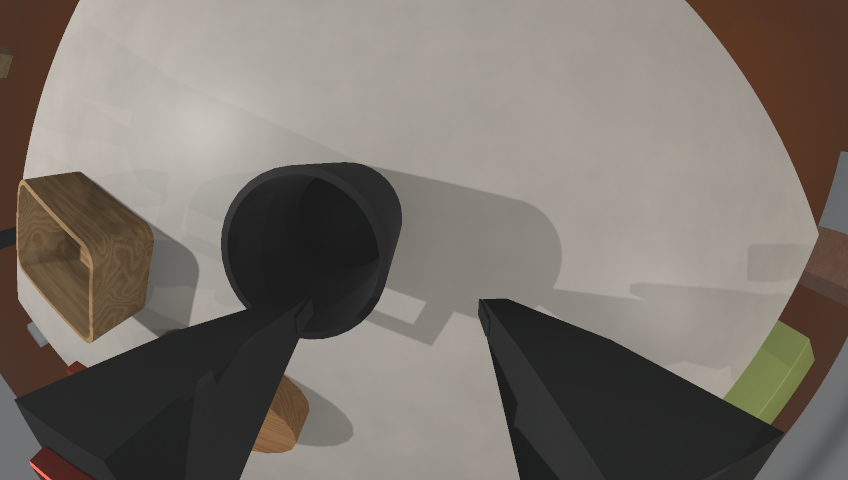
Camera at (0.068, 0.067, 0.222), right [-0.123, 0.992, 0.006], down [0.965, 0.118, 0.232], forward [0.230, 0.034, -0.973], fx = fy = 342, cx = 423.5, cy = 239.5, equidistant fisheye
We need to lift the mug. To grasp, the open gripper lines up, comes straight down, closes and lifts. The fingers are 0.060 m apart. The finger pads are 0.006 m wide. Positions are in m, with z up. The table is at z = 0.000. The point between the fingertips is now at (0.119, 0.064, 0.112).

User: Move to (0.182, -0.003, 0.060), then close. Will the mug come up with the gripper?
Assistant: No.

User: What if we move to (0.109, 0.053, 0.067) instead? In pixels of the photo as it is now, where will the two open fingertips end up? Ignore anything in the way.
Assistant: (319, 245) and (444, 245)

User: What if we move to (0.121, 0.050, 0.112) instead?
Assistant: (278, 302) and (439, 306)

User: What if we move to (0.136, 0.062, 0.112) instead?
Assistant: (309, 342) and (465, 345)
